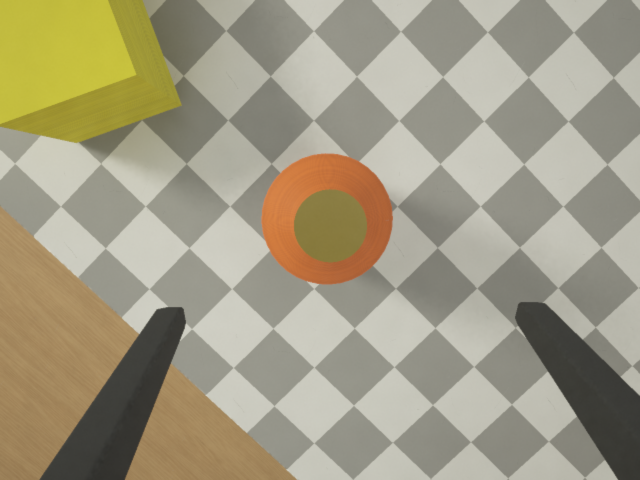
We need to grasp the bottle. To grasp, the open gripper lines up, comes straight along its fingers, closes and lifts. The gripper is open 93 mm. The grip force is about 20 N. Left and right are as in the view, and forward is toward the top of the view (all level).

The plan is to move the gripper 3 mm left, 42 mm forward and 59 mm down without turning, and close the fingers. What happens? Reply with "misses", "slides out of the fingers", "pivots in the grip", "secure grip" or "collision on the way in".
slides out of the fingers

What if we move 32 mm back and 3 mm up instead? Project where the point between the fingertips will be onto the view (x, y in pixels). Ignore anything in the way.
[351, 427]

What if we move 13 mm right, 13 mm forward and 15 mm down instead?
[390, 259]
